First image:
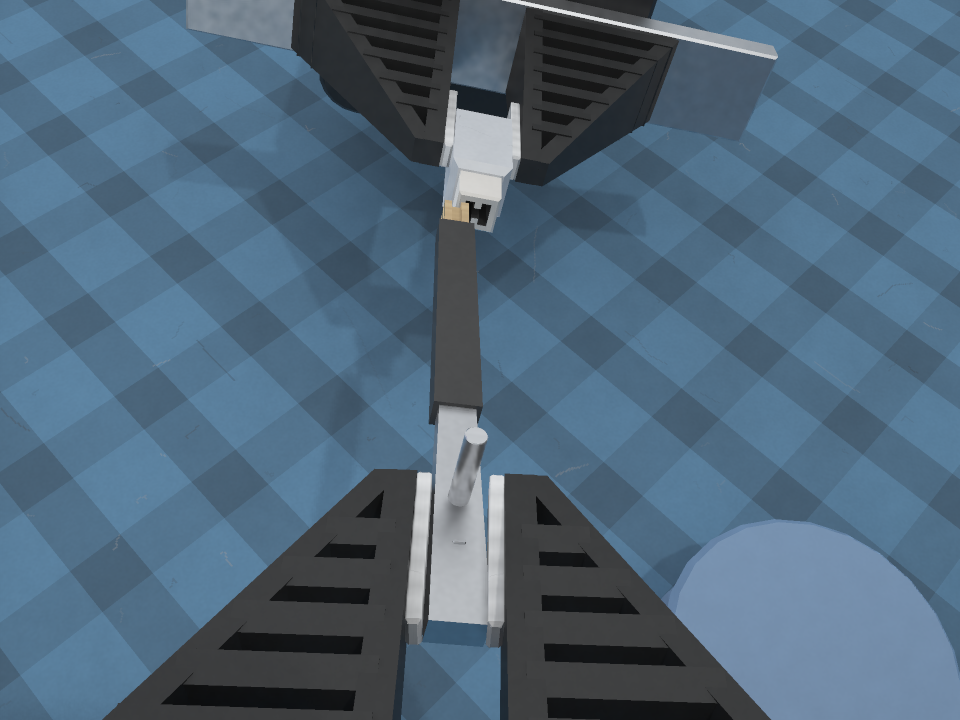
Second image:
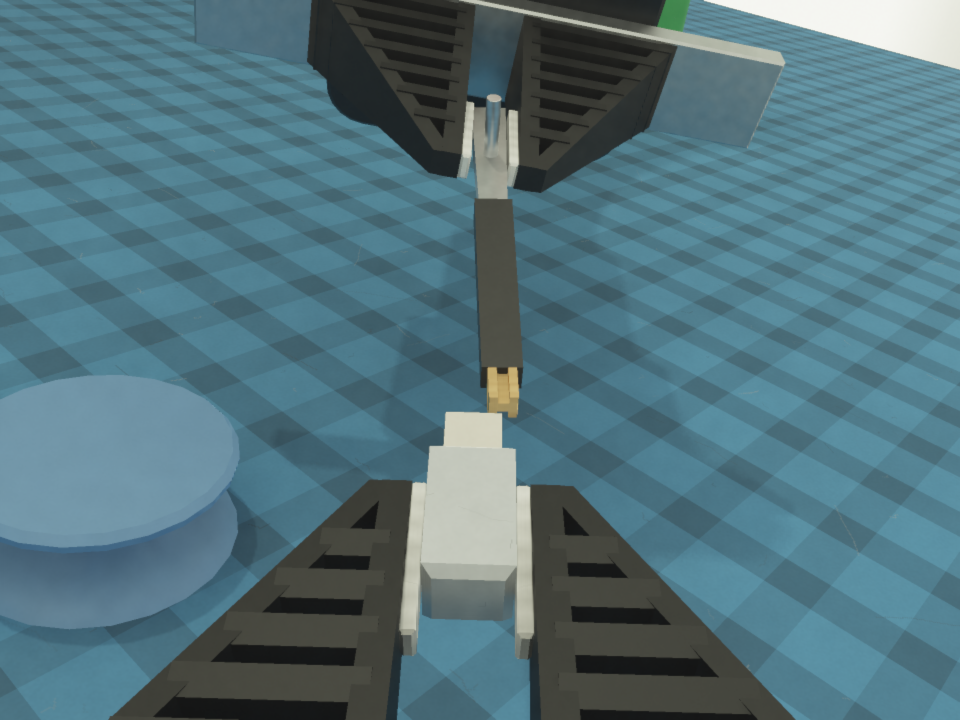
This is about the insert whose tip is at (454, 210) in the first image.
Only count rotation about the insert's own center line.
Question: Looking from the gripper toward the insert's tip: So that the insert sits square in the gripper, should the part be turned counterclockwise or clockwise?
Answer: counterclockwise
